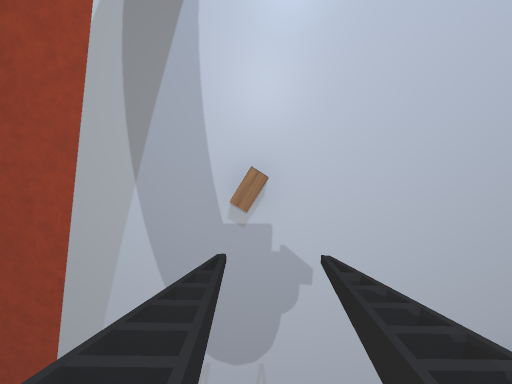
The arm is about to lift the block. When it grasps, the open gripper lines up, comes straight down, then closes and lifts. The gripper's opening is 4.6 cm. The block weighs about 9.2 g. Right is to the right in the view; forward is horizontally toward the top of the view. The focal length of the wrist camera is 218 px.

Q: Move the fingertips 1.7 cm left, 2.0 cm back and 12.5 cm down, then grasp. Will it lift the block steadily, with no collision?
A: No.

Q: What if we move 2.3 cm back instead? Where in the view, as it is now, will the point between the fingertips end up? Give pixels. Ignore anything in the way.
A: (273, 300)

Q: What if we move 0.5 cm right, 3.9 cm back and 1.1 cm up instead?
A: (284, 347)

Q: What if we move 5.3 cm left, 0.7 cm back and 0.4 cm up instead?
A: (161, 277)

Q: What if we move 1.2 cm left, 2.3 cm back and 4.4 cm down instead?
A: (250, 259)
